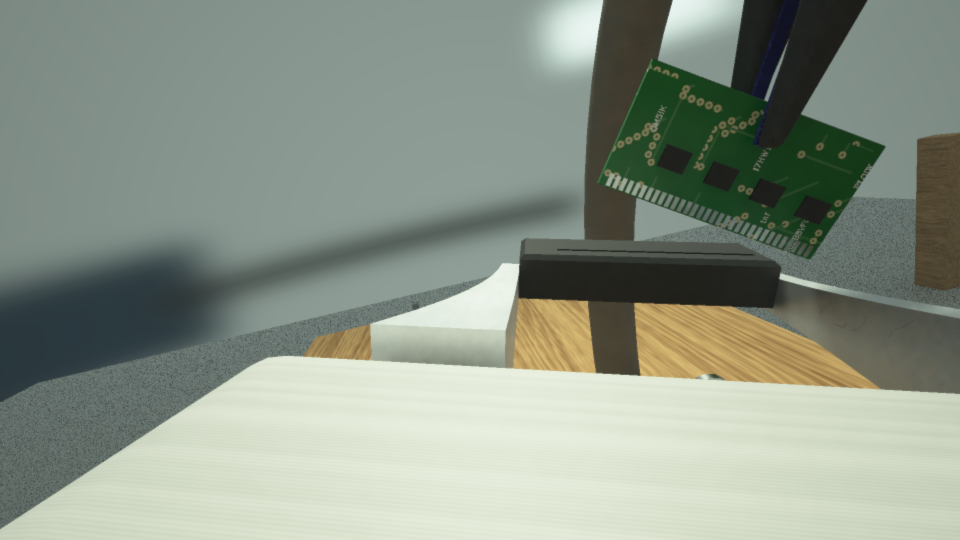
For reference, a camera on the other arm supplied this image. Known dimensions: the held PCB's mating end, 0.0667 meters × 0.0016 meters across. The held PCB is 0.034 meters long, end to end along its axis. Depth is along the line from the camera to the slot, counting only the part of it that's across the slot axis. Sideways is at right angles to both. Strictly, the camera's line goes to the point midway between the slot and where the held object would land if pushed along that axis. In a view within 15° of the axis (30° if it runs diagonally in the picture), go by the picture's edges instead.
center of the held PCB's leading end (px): x=704, y=221
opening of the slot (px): x=653, y=252
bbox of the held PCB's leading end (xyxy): [601, 184, 806, 258]
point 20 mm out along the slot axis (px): x=660, y=195
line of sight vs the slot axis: 76.9°
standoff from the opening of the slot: 14.9 mm
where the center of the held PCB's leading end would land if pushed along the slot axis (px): x=696, y=270

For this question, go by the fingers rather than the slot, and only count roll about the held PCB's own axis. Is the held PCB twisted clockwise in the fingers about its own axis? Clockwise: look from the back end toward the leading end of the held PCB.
yes

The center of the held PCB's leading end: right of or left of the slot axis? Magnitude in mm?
right, 13.5 mm

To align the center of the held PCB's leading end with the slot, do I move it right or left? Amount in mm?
left, 13.5 mm

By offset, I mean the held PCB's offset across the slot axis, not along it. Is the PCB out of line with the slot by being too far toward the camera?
Yes

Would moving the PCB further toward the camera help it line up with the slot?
No

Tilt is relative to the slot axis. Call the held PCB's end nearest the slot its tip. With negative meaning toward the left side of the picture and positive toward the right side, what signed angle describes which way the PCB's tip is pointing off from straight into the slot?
-19.2°

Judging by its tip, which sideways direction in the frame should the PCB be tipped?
Right

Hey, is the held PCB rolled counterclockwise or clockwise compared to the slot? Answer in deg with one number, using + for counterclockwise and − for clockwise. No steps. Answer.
+2.5
